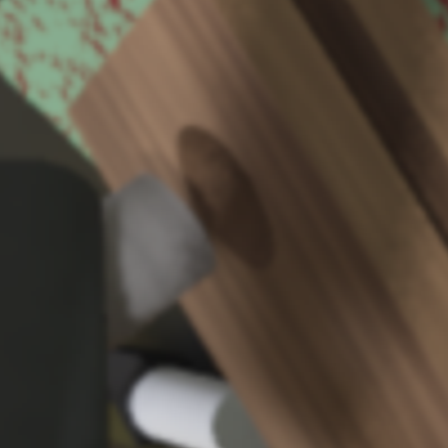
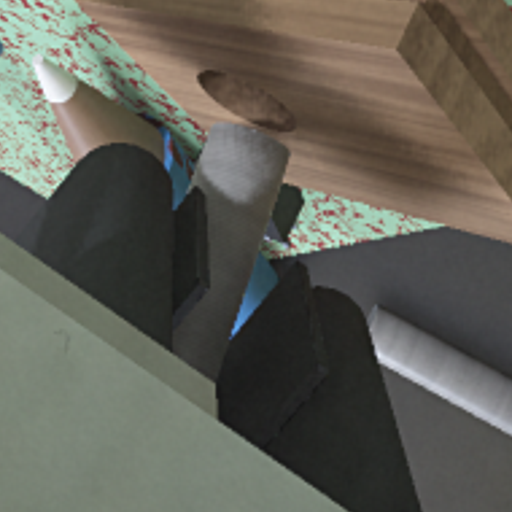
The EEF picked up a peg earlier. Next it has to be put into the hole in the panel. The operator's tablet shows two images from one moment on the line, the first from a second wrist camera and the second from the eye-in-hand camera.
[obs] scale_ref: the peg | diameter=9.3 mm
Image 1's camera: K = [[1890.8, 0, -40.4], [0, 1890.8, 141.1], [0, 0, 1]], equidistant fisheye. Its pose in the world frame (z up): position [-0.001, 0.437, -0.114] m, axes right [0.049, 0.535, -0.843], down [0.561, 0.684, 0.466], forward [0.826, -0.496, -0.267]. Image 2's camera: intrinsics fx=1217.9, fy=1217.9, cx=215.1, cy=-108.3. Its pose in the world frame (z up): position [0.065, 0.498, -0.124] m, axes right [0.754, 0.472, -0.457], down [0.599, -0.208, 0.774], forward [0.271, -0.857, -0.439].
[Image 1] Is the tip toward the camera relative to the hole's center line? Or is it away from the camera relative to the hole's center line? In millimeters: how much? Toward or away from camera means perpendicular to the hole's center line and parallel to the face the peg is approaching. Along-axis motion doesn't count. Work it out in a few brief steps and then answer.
Image 1: tip at [177, 222], hole at [224, 197]
Image 2: tip at [250, 141], hole at [246, 101]
Let g be the gap along the axis, d the offset away from image 1's camera, and s the offset downward in image 1
s ≈ -0.2 mm
In image 1 it looks 4.1 mm out along the axis: 0.93 g + 0.37 d = 4.1
In image 2 it looks 2.4 mm across the axis (right is positive): 0.65 d + 0.76 s = 2.4
Solving: g = 2.8 mm, d = 3.9 mm
Answer: 3.9 mm away

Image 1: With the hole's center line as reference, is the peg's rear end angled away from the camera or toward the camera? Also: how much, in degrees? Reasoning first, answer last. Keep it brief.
Tip at [177, 222]
10 mm back along its center line: [74, 300]
If it were straight, that would be at [68, 286]
The difference has a component of 3.0 px away from the camera
At about 3.73 px/mm, that's 3.0 / 3.73 = 0.8 mm
Its rear end leans asin(0.8 / 10) = 5° that way, so its tip points toward the camera
Answer: 5° away

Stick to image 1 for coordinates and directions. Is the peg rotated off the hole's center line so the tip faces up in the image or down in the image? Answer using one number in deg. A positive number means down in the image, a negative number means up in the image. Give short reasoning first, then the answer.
Tip at [177, 222]
10 mm back along its center line: [74, 300]
If it were straight, that would be at [68, 286]
The difference has a component of 14.5 px down in the image
At about 13.4 px/mm, that's 14.5 / 13.4 = 1.1 mm
Its rear end leans asin(1.1 / 10) = 6° that way, so its tip points up in the image
Answer: -6
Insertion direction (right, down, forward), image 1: [0.84, -0.47, 0.27]
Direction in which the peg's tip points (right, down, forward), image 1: [0.80, -0.57, 0.20]
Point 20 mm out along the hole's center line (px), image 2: [159, 267]
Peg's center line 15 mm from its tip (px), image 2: [205, 272]
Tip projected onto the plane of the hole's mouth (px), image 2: [261, 120]
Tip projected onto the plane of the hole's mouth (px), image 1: [206, 204]
